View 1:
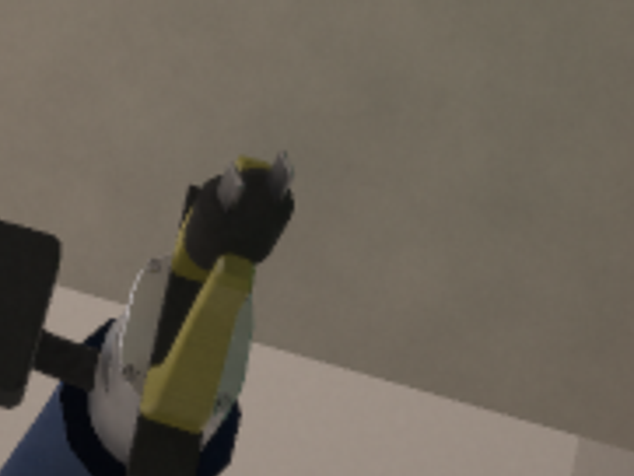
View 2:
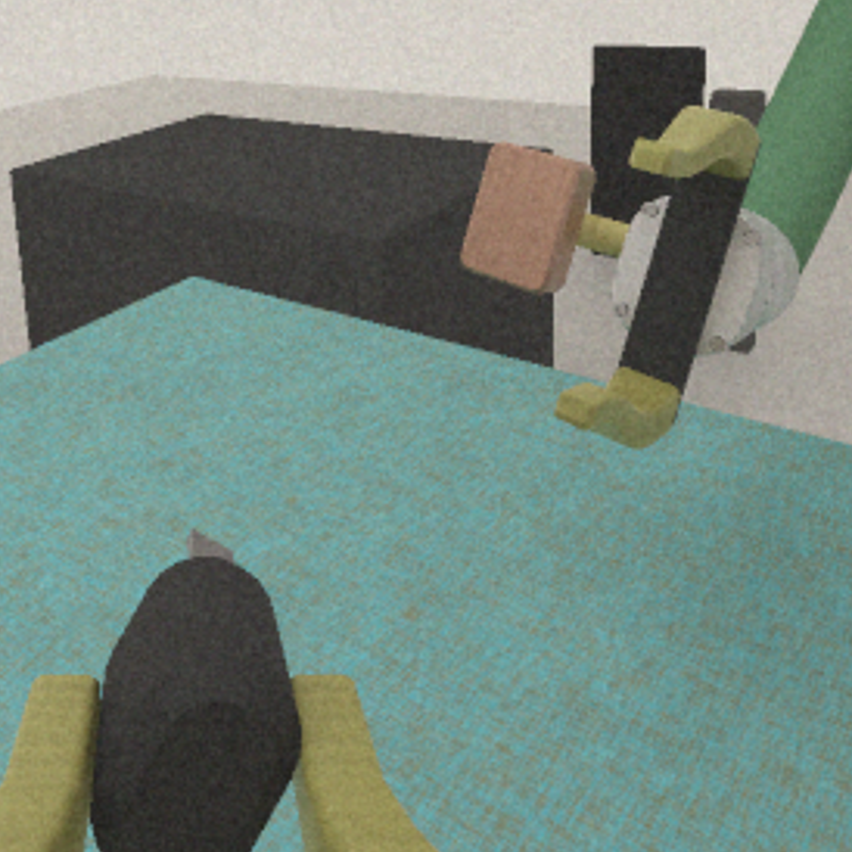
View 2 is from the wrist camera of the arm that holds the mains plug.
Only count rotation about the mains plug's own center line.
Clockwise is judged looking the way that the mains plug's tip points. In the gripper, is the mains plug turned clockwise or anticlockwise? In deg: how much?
Clockwise, 30 deg

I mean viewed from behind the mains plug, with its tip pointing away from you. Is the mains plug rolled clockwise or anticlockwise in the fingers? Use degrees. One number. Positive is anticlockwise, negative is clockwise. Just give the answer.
-30
